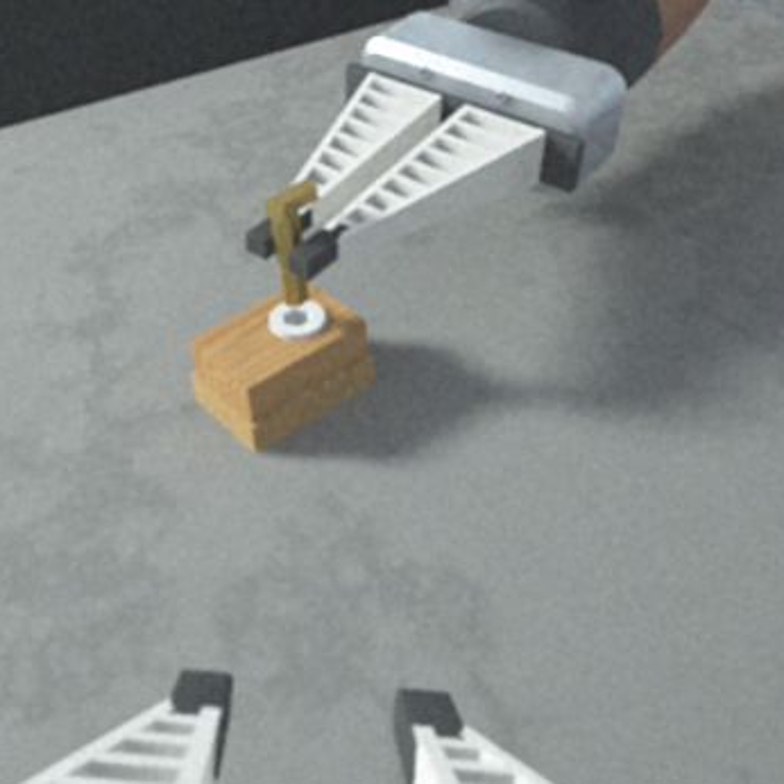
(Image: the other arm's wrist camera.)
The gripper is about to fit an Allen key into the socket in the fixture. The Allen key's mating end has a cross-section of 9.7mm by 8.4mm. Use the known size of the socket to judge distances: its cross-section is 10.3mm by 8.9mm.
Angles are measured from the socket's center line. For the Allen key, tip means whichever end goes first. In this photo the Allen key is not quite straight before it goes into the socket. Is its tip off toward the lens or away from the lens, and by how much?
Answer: Toward the lens, 7.4°

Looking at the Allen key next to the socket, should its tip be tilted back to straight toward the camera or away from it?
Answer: Its tip should be tilted back away from the camera.

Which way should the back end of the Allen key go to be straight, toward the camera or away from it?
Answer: Toward the camera, by 7.4°.
